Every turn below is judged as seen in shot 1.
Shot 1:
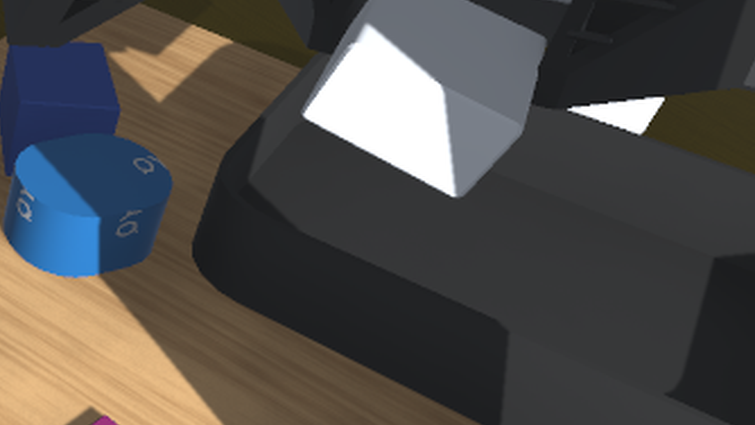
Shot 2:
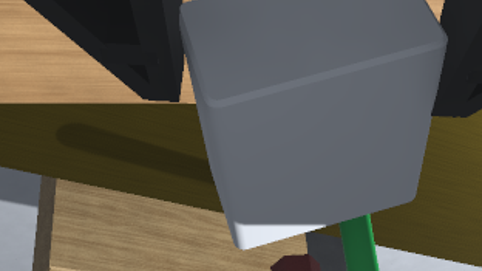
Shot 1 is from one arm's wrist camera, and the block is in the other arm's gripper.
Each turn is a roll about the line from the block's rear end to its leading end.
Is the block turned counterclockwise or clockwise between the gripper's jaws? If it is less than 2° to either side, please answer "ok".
clockwise
